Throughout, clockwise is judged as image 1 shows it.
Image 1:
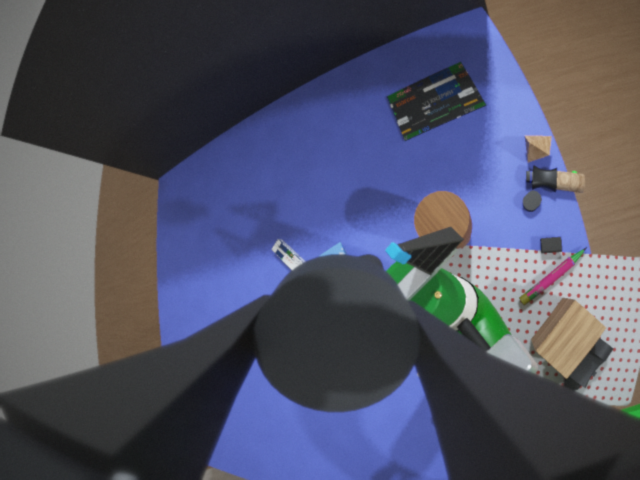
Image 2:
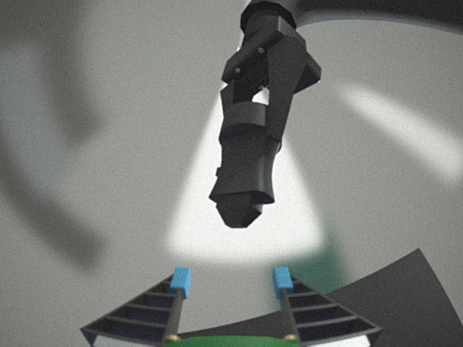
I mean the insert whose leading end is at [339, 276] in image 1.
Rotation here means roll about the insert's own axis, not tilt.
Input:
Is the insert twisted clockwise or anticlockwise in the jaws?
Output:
Anticlockwise

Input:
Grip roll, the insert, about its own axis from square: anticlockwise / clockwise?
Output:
Anticlockwise
